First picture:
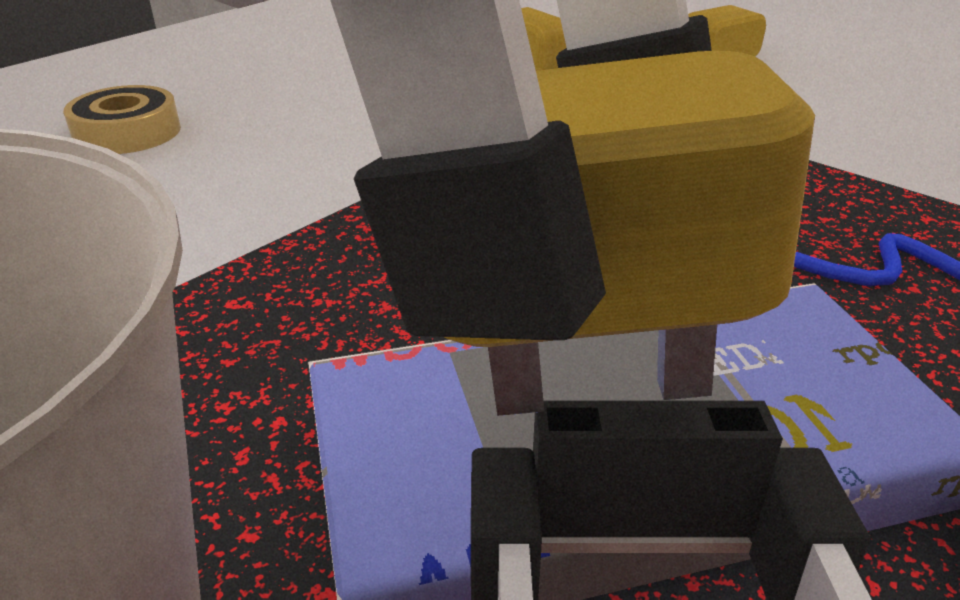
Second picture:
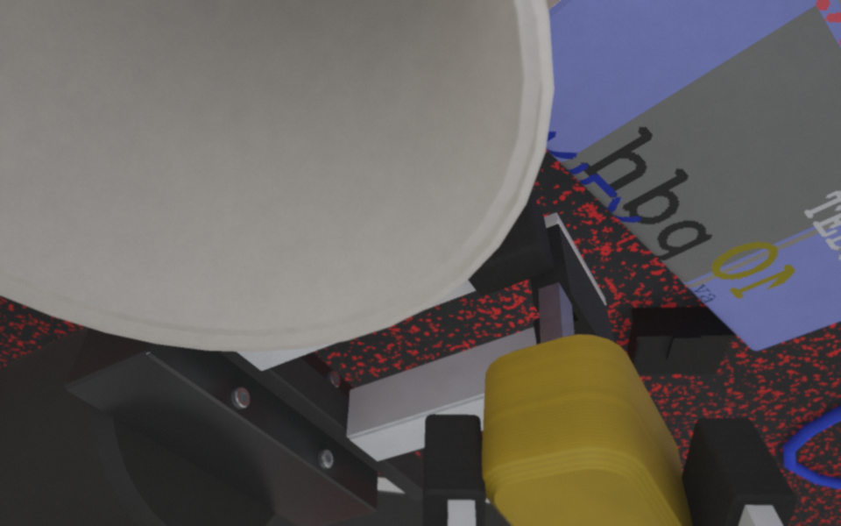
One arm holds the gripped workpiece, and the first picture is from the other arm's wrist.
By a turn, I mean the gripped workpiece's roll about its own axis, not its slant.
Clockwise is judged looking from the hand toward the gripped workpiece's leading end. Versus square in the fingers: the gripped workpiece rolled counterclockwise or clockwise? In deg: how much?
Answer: 29 degrees counterclockwise
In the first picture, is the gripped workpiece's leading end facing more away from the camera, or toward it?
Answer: away
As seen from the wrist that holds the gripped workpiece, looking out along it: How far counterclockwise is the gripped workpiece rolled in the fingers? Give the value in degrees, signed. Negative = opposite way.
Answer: 29
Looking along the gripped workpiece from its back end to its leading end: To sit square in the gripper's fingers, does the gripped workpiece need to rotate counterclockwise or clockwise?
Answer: clockwise
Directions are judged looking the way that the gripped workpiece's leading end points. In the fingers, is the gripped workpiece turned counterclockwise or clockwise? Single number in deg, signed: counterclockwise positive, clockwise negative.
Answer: 29
